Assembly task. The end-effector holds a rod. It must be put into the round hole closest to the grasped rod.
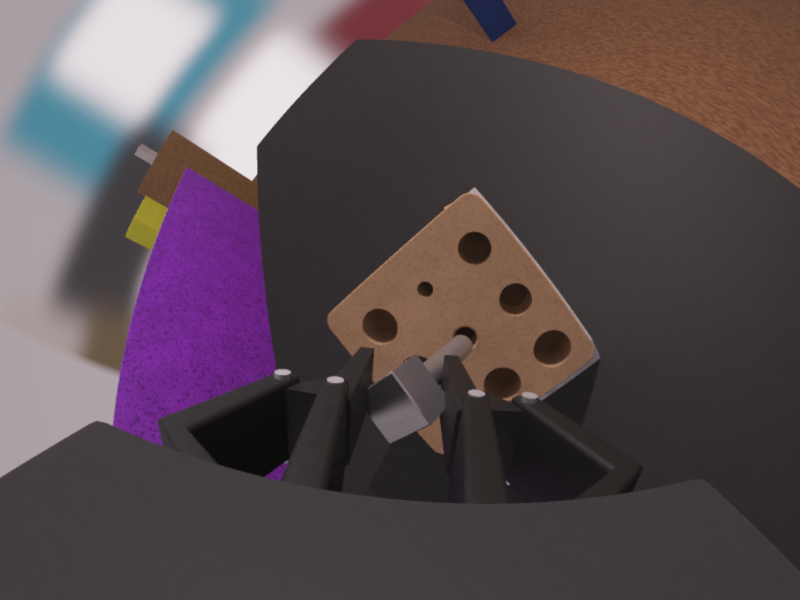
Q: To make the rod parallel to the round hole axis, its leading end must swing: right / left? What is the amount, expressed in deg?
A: left, 14 deg
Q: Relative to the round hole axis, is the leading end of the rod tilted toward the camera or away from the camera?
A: toward
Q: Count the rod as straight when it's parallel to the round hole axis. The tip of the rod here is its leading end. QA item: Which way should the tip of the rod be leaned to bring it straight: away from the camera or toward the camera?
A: The tip should be leaned 7° away from the camera.
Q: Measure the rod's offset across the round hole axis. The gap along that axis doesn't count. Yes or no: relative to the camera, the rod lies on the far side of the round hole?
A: Yes
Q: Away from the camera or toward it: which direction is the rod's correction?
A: Toward the camera.
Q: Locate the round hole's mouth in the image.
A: (465, 338)
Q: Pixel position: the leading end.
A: (461, 345)
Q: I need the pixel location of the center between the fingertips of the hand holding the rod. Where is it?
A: (406, 377)
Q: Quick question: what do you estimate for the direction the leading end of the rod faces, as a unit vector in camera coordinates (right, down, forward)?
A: [0.51, -0.22, 0.83]
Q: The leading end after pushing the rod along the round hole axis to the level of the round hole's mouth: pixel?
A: (463, 339)
